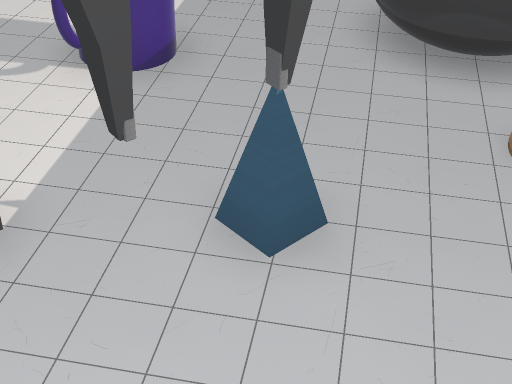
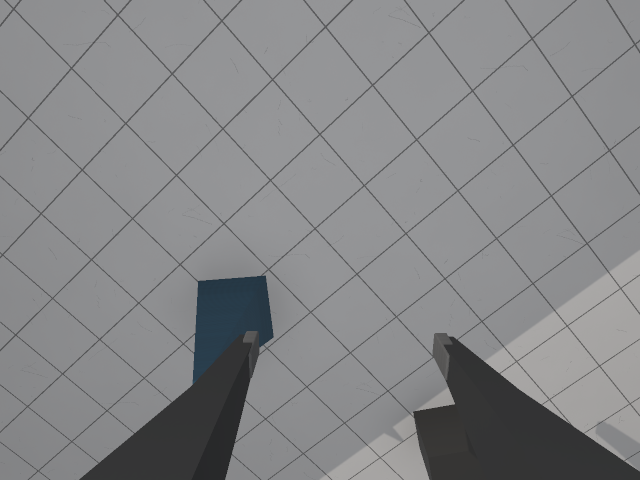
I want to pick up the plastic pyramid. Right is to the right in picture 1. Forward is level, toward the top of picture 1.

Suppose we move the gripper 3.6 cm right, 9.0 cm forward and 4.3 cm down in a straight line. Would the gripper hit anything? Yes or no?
No
